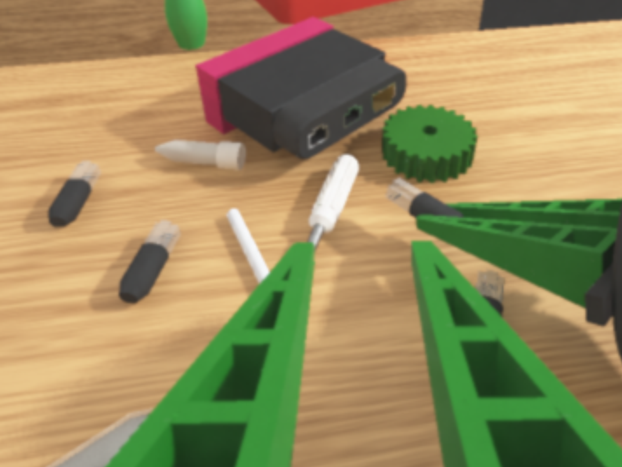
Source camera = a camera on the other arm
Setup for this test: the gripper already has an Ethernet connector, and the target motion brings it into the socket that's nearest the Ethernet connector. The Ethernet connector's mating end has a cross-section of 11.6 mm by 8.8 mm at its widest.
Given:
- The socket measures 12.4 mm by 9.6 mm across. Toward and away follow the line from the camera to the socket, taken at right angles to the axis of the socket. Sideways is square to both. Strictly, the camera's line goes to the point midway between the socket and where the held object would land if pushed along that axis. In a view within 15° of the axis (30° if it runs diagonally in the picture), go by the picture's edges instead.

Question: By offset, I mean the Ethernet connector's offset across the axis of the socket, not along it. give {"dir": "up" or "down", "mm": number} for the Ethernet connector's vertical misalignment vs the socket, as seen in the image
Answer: {"dir": "down", "mm": 2.2}

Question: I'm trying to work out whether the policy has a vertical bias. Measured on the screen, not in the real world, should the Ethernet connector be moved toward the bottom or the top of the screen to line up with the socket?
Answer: Top

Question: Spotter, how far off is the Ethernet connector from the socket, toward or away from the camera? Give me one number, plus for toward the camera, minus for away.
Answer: -2.9 mm
